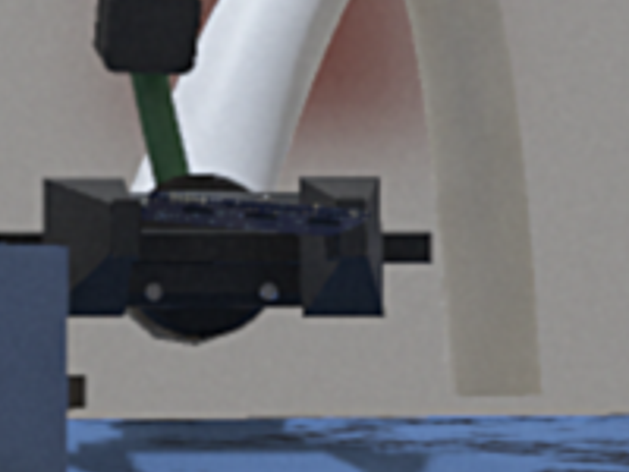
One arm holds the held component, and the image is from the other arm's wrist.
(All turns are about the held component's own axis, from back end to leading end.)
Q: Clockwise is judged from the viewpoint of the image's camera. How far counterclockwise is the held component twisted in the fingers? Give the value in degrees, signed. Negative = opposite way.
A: -5

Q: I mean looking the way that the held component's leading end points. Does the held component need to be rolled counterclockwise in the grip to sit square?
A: No

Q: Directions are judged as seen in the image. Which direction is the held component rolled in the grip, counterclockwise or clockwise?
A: Clockwise

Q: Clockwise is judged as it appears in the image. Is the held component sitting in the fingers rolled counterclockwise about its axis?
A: No

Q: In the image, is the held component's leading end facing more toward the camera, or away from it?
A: Toward
